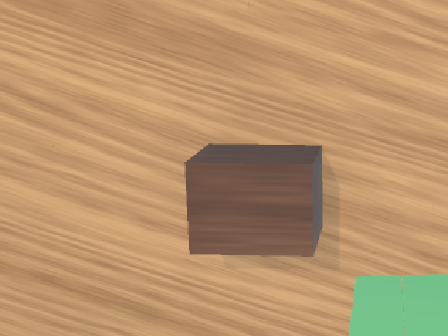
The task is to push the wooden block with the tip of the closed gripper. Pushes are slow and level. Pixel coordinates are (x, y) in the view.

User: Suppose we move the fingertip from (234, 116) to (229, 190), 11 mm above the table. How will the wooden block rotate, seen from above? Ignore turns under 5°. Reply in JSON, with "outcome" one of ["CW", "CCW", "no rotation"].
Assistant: {"outcome": "CCW"}
